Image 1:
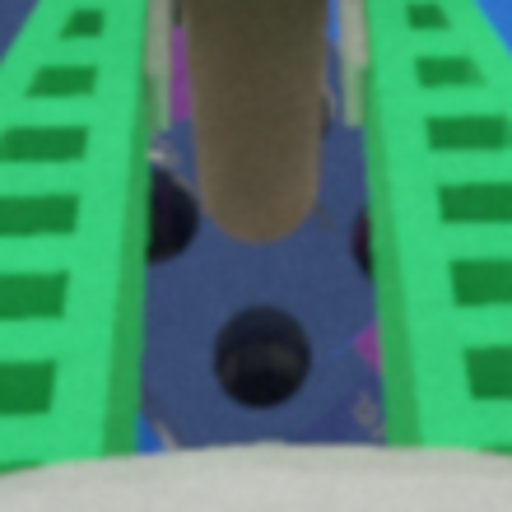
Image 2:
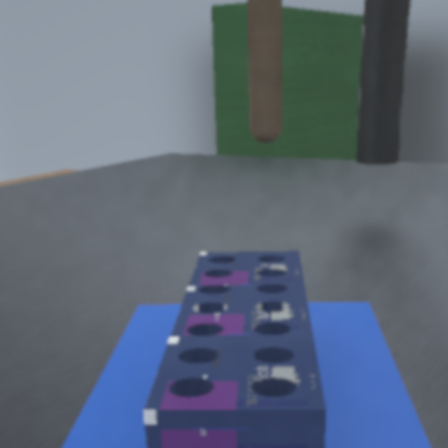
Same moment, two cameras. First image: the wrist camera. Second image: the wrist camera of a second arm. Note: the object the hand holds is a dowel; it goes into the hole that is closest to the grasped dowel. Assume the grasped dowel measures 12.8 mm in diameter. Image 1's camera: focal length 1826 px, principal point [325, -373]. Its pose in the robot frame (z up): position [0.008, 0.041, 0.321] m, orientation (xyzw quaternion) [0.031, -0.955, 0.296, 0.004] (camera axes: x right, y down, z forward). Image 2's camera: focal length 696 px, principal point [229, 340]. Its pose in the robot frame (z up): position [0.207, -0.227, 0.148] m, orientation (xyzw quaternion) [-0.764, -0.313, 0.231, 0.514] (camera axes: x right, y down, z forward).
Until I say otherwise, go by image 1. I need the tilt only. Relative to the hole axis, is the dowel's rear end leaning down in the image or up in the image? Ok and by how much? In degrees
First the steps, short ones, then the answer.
Tip at [258, 198]
50 mm back along its center line: [256, 21]
If it were straight, that would be at [256, 21]
The difference has a component of 0.0 px up in the image
At about 10.88 px/mm, that's 0.0 / 10.88 = 0.0 mm
Its rear end leans asin(0.0 / 50) = 0° that way
Answer: 0°
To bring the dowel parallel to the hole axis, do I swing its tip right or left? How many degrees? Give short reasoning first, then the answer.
Tip at [258, 198]
50 mm back along its center line: [256, 21]
If it were straight, that would be at [256, 21]
The difference has a component of 0.0 px left
At about 11.49 px/mm, that's 0.0 / 11.49 = 0.0 mm
Its rear end leans asin(0.0 / 50) = 0° that way
Answer: 0°
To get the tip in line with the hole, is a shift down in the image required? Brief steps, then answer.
Tip at [258, 198], hole at [261, 356]
Gap along the axis ≈ 60.3 mm
Pushed straight in, it lands at [260, 333]
Its miss has a component of 22.7 px up in the image
Scale that way ≈ 7.68 px/mm
Offset = 22.7 / 7.68 = 3.0 mm
Answer: Yes
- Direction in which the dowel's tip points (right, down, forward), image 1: [-0.03, 0.57, 0.82]
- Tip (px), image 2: [266, 142]
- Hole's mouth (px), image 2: [272, 288]
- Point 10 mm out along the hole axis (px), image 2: [271, 265]
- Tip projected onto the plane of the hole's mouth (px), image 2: [268, 290]
